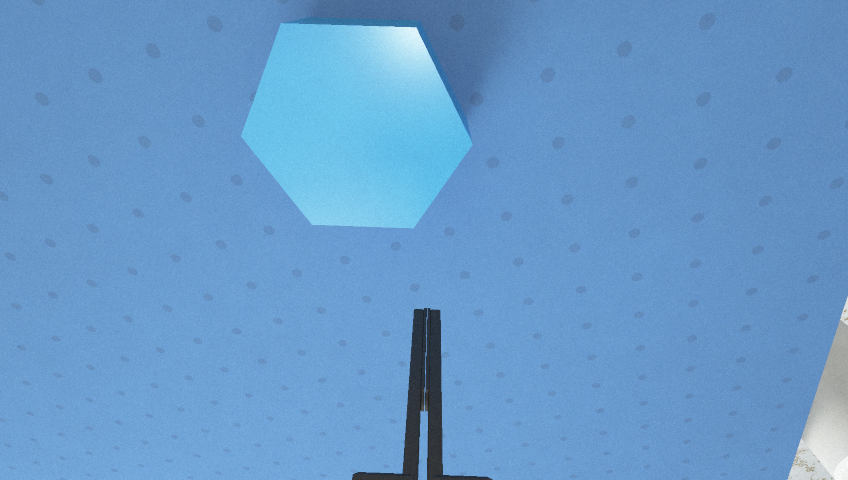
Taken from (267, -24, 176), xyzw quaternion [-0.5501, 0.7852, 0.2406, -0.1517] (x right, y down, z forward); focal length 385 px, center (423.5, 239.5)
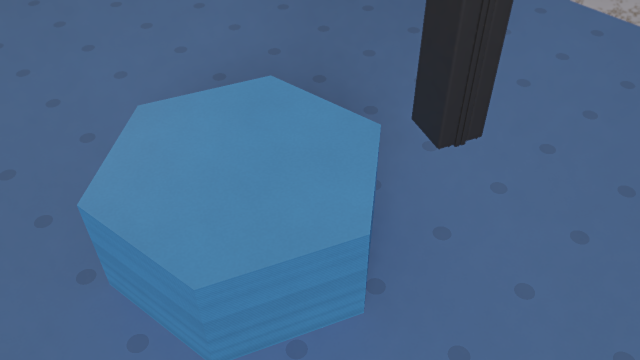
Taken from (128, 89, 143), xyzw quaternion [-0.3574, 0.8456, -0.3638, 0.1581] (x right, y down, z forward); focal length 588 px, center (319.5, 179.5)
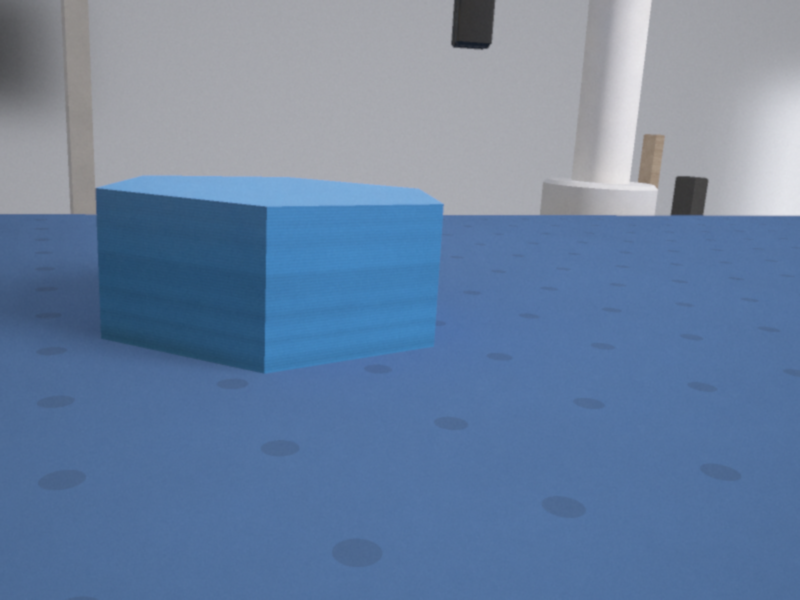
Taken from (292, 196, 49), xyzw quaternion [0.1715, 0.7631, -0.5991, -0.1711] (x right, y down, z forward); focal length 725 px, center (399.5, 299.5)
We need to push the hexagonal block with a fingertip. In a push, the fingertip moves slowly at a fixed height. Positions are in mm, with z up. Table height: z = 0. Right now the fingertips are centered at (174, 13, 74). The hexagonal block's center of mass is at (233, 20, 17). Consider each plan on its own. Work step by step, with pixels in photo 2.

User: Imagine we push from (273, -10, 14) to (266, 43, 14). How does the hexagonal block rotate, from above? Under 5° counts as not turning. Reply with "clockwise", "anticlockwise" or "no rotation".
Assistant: Center of mass: (245, 204)
Path: (240, 111) to (124, 191)
Looking along the push, its line passes 36 mm right of the center of mass.
Pushing on the right turns it counterclockwise.
Answer: anticlockwise

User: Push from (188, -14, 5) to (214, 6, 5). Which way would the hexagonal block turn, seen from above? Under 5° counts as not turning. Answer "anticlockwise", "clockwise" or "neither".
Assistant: Center of mass: (245, 204)
Path: (429, 251) to (323, 239)
The line of the push goes through the center of mass.
That leaves almost no lever to turn it.
Answer: neither

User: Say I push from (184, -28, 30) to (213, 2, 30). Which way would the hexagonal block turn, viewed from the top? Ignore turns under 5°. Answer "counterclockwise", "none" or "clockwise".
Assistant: Center of mass: (245, 204)
Path: (483, 175) to (334, 176)
Looking along the push, its line passes 1 mm left of the center of mass.
That leaves almost no lever to turn it.
Answer: none
